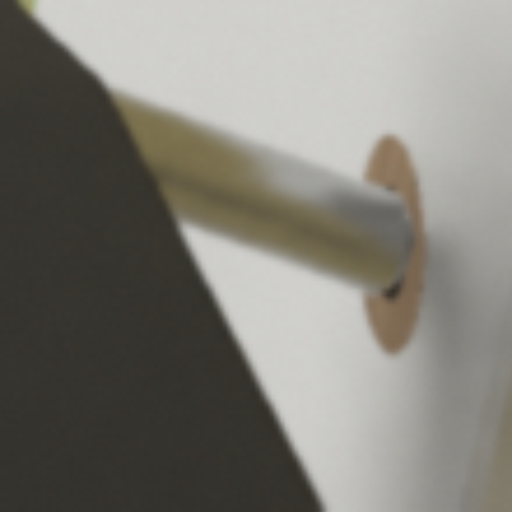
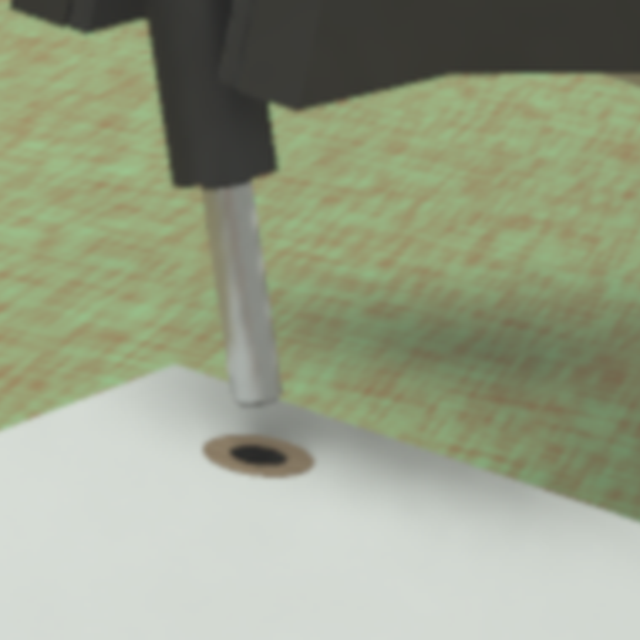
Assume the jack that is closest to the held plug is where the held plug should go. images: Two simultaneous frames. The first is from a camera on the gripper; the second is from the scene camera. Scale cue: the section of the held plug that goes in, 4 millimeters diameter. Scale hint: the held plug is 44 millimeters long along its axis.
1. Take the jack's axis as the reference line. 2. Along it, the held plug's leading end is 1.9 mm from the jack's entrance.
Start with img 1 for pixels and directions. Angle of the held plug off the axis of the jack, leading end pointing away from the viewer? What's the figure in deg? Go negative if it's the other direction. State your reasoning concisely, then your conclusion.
If it were straight, the held plug would be seen about 72° from end-on
It's seen about 63° from end-on
Its rear end leans 72 - 63 = 9° toward the viewer, so its leading end points away from the viewer
=> 9
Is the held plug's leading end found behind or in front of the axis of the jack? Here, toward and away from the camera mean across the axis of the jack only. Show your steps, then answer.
Img 1: leading end at [395, 248], jack at [390, 243]
Img 2: leading end at [258, 403], jack at [258, 456]
Let g be the gap along the axis, d the offset away from img 1's camera, and s the offset downward in img 1
s ≈ 0.2 mm
In img 1 it looks -0.2 mm out along the axis: 0.95 g + 0.31 d = -0.2
In img 2 it looks 4.1 mm out along the axis: 0.93 g - 0.36 d + 0.04 s = 4.1
Solving: g = 1.9 mm, d = -6.5 mm
=> In front
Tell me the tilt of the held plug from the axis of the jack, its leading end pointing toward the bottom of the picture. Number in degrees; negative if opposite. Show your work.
Leading end at [395, 248]
10 mm back along its center line: [163, 161]
If it were straight, that would be at [140, 228]
The difference has a component of 68.0 px toward the top of the picture
At about 27.1 px/mm, that's 68.0 / 27.1 = 2.5 mm
Its rear end leans asin(2.5 / 10) = 14° that way, so its leading end points toward the bottom of the picture
=> 14
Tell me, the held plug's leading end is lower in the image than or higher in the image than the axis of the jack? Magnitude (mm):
0.2 mm lower
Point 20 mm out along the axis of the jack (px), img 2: [291, 205]
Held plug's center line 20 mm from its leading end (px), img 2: [221, 151]
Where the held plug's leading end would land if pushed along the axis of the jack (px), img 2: [255, 425]
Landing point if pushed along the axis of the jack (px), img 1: [442, 252]
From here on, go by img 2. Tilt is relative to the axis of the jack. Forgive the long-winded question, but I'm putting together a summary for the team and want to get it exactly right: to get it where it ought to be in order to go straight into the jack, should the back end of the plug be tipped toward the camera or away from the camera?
Toward
